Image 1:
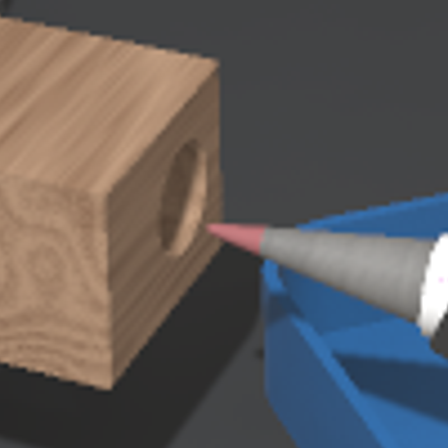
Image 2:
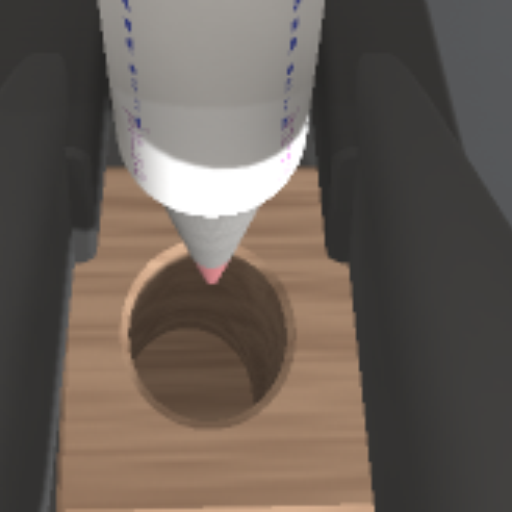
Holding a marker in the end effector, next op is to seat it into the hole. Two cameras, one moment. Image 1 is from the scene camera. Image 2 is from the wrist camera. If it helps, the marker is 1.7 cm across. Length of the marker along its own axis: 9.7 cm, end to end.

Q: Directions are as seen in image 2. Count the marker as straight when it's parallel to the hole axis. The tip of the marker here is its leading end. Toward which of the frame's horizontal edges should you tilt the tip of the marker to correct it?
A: Toward the top edge

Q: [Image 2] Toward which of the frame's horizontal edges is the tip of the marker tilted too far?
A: Toward the bottom edge

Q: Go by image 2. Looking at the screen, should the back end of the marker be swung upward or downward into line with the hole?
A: downward

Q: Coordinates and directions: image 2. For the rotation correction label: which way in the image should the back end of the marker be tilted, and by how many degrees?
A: Right, 4°

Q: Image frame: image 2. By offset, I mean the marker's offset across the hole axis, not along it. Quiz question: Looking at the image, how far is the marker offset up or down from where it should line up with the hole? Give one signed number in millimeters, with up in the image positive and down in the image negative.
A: +4.7 mm
